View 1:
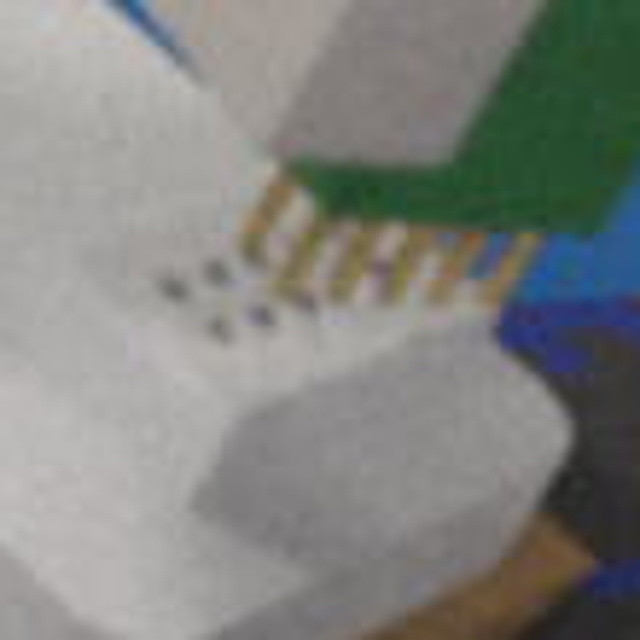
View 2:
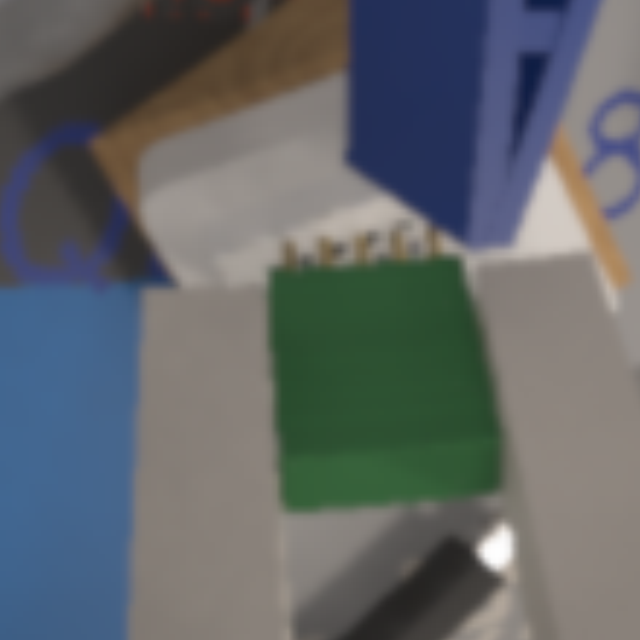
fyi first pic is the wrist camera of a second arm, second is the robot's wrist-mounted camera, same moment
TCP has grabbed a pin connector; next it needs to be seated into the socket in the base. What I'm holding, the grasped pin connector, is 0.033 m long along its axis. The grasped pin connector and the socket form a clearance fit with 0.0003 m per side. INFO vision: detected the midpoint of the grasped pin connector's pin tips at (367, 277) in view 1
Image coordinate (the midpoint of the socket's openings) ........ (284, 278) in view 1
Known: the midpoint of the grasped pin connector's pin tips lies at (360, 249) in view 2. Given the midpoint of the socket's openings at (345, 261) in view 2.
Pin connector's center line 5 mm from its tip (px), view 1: (412, 201)
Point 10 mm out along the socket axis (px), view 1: (360, 134)
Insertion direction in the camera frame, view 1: [-0.37, 0.75, 0.56]
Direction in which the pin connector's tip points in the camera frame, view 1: [-0.42, 0.76, 0.49]
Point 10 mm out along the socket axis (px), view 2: (360, 319)
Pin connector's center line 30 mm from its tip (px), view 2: (389, 458)
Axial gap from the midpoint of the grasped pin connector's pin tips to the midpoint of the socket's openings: 5.5 mm
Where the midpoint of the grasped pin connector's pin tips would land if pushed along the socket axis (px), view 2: (351, 218)
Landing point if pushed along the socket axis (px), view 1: (324, 356)

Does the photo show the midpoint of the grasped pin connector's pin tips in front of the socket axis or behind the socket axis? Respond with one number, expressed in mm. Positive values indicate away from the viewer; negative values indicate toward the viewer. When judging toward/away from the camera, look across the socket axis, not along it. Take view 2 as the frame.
-5.8

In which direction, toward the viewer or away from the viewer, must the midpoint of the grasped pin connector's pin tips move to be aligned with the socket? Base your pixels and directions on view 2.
Away

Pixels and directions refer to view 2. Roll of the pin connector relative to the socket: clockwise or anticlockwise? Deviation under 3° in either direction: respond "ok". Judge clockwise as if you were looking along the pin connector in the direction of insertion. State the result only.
Clockwise

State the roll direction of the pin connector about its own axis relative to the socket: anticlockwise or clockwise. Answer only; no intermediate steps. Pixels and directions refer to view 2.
Clockwise

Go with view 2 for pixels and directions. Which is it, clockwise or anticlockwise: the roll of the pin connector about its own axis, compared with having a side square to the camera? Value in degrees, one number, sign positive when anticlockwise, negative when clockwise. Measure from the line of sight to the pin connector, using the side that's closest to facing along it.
-3

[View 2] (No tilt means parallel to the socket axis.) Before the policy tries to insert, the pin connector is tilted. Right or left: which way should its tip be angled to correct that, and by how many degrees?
Left, 5 degrees

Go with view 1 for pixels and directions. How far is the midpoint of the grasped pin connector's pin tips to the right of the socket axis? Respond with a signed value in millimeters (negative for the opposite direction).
3.8

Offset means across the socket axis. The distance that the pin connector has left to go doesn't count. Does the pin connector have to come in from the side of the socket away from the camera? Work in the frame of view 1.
No

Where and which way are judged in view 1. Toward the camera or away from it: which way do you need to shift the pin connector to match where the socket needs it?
Away
